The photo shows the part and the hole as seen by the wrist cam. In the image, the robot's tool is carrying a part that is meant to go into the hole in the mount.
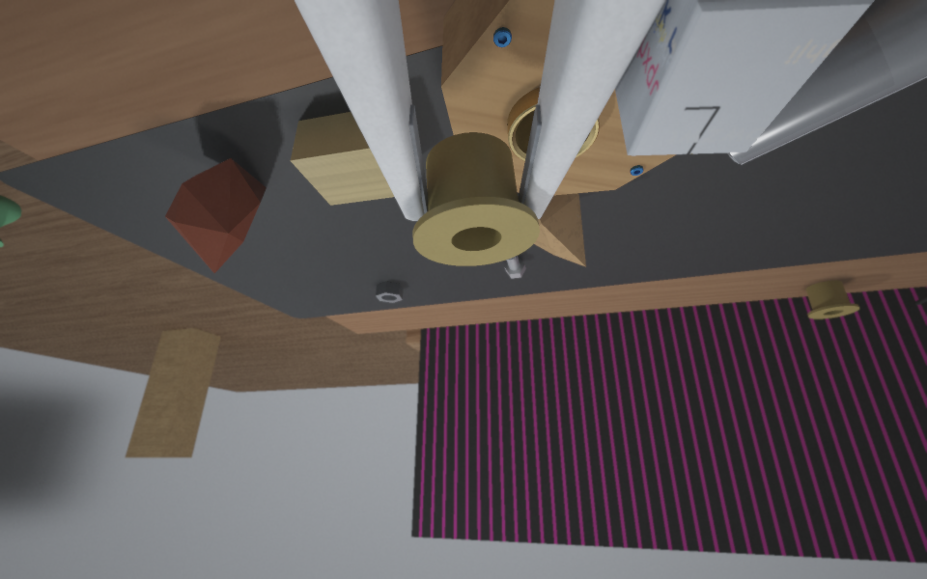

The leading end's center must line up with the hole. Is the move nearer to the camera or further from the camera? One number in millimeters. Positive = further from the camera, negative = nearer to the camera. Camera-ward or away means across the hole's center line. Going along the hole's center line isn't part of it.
16.2
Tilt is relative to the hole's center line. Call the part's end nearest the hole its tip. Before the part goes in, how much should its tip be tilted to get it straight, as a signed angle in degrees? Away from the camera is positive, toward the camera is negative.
+2°
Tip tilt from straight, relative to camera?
2° toward the camera.
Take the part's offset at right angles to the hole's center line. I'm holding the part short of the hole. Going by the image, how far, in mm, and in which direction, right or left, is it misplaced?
24.6 mm, left
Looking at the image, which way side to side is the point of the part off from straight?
Left
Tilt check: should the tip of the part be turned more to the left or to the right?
right
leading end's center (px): (469,163)
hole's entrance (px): (553,136)
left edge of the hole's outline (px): (515,140)
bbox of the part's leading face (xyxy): [425, 132, 512, 189]
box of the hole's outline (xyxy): [515, 106, 591, 161]
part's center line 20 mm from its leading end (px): (475,228)
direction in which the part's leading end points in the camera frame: [-0.08, -0.93, 0.35]
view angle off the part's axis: 52°
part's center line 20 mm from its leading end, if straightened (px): (469,227)
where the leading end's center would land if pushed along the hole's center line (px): (469,104)
